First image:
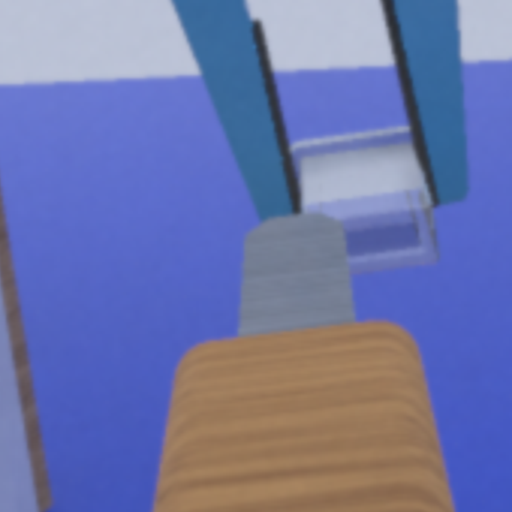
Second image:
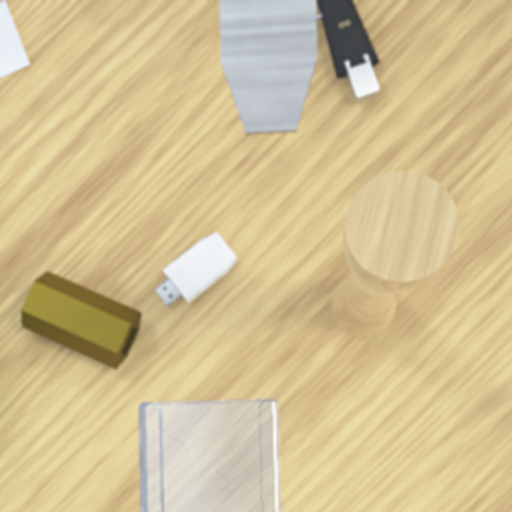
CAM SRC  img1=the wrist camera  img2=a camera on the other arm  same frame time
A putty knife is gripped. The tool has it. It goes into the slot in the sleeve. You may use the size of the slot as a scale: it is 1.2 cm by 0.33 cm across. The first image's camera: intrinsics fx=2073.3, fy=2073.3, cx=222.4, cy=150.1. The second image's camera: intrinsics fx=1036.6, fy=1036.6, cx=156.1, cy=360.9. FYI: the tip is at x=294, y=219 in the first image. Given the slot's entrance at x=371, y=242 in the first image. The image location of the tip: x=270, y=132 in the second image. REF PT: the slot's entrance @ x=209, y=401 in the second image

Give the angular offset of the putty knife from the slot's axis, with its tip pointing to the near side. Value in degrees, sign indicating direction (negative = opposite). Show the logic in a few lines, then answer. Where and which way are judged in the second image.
Tip at x=270, y=132
10 mm back along its center line: x=268, y=43
If it were straight, that would be at x=268, y=44
The difference has a component of 0.8 px to the near side
At about 3.45 px/mm, that's 0.8 / 3.45 = 0.2 mm
Its back end leans asin(0.2 / 10) = 1° that way, so its tip points to the far side
=> -1

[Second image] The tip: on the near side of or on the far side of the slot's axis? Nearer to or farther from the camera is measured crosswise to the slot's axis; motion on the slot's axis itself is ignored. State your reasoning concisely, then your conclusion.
The second image: tip at x=270, y=132, slot at x=209, y=401
The first image: tip at x=294, y=219, slot at x=371, y=242
Let g be the gap along the axis, d the offset away from the second image's camera, and s the offset to the right in the second image
s ≈ 7.9 mm
In the second image it looks 29.6 mm out along the axis: 1.0 g - 0.04 d = 29.6
In the first image it looks -4.1 mm out along the axis: 0.27 g + 0.96 d = -4.1
Solving: g = 29.1 mm, d = -12.5 mm
=> near side

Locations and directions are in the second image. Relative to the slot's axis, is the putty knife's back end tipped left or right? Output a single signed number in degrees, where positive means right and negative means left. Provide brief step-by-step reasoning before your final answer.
Tip at x=270, y=132
10 mm back along its center line: x=268, y=43
If it were straight, that would be at x=268, y=44
The difference has a component of 0.2 px right
At about 9.04 px/mm, that's 0.2 / 9.04 = 0.0 mm
Its back end leans asin(0.0 / 10) = 0° that way
=> 0
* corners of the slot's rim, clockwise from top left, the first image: x=322, y=236, x=417, y=223, x=420, y=248, x=326, y=262
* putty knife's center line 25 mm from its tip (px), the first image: x=296, y=279
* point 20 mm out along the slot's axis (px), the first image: x=380, y=289
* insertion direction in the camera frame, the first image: [0.02, -0.22, 0.97]
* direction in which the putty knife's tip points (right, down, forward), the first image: [0.03, -0.20, 0.98]
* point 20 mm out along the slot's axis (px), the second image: x=205, y=238
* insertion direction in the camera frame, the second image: [0.02, 1.00, -0.08]
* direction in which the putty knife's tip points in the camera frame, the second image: [0.02, 1.00, -0.06]
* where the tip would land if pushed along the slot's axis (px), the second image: x=278, y=395
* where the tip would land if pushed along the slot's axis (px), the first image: x=291, y=159

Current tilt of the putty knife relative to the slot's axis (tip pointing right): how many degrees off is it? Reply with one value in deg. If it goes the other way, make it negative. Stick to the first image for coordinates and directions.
0

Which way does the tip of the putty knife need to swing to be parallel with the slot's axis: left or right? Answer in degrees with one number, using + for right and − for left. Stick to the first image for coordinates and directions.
0

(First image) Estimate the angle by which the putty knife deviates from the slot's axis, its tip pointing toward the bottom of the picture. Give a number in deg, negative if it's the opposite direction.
1
